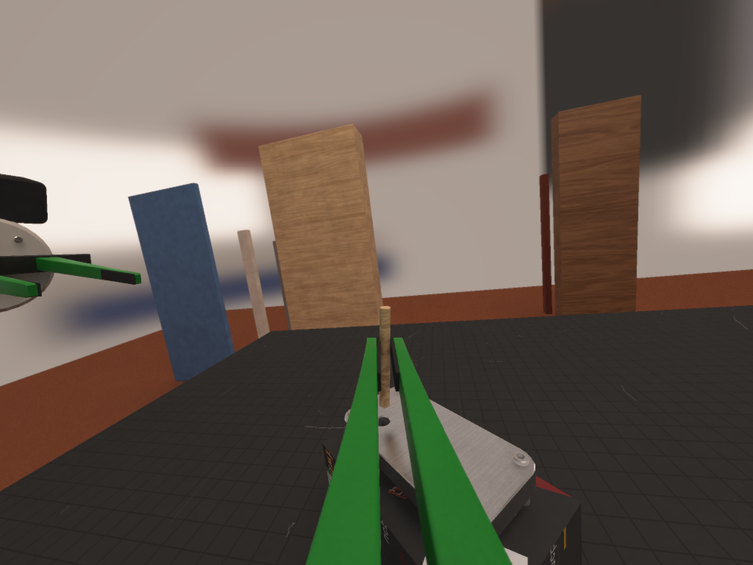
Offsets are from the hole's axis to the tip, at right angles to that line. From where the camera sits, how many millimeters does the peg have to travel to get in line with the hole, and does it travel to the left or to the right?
2 mm, to the left
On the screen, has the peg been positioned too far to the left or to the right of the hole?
It has been positioned too far to the right.
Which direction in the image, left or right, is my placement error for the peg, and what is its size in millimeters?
Right, 2 mm
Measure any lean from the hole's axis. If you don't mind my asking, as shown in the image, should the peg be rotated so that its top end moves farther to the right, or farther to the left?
Its top end should move 7° farther to the left.
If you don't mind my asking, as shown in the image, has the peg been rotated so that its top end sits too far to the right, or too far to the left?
Its top end sits 7° too far to the right.
